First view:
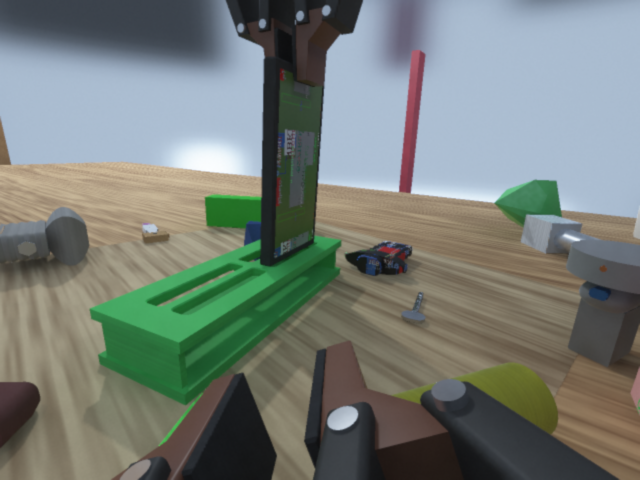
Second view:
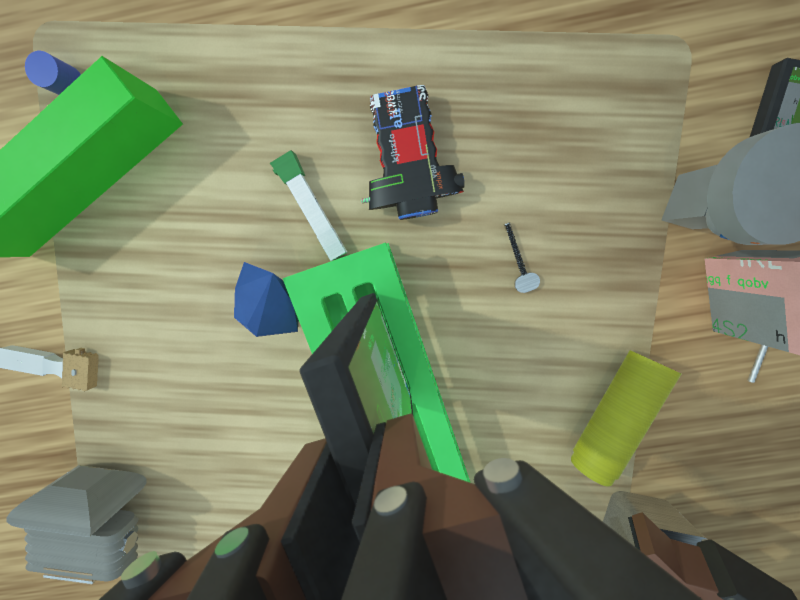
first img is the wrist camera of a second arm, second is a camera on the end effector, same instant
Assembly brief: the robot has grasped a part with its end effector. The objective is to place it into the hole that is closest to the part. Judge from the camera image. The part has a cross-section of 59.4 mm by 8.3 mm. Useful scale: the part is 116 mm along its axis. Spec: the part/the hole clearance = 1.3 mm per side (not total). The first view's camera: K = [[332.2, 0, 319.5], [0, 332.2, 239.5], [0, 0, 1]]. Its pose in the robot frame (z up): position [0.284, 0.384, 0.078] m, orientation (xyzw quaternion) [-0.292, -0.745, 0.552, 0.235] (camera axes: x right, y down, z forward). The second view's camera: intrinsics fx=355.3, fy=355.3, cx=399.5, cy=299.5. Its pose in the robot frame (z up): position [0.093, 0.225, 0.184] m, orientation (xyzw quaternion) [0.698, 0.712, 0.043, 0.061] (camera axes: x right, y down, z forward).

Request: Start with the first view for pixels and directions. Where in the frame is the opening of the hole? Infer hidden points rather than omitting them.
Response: [291, 252]

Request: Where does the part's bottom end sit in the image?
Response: [289, 253]

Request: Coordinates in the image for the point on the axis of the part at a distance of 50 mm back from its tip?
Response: [293, 180]

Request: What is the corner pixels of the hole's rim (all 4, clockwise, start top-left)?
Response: [259, 264], [305, 240], [318, 242], [273, 267]

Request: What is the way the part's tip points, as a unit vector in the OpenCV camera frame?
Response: [-0.07, 0.95, 0.29]

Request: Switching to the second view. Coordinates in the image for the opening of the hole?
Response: [381, 340]

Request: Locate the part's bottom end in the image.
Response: [386, 348]

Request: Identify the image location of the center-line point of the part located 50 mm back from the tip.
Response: [382, 382]

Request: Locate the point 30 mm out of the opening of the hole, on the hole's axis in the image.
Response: [376, 358]

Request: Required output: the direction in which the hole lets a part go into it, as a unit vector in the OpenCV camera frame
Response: [0.03, -0.15, 0.99]

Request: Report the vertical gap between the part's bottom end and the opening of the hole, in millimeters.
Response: 0.6 mm

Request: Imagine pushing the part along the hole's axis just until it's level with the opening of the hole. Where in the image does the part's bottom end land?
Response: [386, 347]

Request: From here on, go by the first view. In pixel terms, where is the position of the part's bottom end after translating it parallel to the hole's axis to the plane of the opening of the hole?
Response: [289, 254]

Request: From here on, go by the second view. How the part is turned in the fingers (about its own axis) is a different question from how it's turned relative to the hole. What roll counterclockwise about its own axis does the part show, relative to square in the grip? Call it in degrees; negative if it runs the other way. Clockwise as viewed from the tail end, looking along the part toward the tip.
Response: 0

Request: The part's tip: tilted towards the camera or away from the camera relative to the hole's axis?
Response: away

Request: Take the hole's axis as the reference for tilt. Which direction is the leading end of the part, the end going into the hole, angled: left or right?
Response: left

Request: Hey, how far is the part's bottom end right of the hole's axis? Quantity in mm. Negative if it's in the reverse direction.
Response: 3.3

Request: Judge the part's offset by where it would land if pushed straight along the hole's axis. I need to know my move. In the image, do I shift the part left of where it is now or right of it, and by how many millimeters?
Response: Left of it, 3.3 mm

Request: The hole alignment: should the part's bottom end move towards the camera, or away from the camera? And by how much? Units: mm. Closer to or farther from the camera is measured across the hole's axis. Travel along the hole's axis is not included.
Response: towards, 3.2 mm

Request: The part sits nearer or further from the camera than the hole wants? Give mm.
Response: Further, 3.2 mm.

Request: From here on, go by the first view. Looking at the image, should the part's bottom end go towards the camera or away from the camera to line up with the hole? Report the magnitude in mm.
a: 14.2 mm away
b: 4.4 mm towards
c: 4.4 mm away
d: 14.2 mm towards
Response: c

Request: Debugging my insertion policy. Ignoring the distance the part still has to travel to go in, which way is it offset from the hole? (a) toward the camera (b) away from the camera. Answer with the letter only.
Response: a
